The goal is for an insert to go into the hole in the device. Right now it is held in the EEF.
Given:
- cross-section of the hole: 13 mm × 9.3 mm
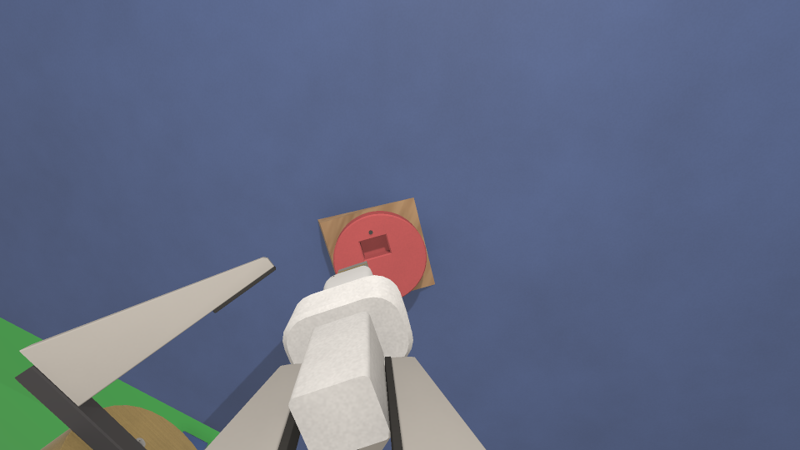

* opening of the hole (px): (375, 247)
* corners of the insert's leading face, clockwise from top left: (339, 269), (366, 261), (372, 278), (345, 286)
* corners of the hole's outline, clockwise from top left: (359, 242), (385, 235), (390, 253), (364, 260)
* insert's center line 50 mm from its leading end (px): (349, 335)
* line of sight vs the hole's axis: 16°
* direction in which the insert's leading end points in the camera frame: [-0.08, -0.20, 0.98]
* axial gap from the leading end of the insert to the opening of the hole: 23.1 mm
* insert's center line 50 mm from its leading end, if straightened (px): (352, 340)
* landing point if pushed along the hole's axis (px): (356, 257)
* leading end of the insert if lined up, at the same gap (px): (377, 263)
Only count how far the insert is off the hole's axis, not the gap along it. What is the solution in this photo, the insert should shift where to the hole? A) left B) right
B
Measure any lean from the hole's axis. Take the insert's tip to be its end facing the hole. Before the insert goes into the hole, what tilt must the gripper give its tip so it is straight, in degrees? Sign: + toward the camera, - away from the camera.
+2°
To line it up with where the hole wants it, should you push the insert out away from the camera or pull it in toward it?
Pull in
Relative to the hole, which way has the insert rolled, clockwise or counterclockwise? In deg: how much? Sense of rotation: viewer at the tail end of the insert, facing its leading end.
counterclockwise, 3°
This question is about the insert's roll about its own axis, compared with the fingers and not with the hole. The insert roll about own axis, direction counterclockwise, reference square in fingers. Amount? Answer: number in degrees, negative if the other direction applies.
+16
